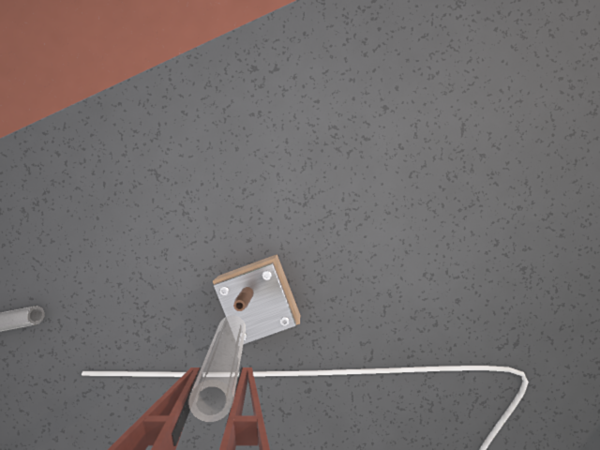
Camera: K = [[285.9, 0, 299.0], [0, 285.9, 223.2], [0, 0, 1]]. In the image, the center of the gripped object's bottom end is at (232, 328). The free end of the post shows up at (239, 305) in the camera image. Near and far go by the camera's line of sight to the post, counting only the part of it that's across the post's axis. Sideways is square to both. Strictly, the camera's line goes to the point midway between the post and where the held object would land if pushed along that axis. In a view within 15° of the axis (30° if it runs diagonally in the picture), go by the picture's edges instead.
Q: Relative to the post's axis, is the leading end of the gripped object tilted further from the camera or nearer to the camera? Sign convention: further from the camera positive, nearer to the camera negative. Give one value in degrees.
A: 5
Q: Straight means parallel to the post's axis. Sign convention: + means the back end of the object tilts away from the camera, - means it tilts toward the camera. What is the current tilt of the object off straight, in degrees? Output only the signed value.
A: -5
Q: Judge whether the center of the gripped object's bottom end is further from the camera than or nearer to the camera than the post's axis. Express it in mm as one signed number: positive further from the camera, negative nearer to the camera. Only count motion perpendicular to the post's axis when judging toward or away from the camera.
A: 1
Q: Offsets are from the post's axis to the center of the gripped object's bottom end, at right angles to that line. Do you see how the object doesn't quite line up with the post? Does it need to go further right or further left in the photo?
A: It needs to go further left.
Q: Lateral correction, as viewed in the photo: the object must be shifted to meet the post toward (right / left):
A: Left
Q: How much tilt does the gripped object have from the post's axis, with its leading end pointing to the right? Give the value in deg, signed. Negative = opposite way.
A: -6
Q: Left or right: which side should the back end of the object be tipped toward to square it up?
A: Left
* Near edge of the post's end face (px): (242, 300)
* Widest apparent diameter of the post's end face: 12 px
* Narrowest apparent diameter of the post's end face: 11 px
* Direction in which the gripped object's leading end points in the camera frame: [-0.12, -0.05, 0.99]
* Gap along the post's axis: 22 mm
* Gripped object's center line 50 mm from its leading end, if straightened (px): (188, 404)
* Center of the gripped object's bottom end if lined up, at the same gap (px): (228, 323)
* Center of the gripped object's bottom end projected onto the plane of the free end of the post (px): (242, 310)
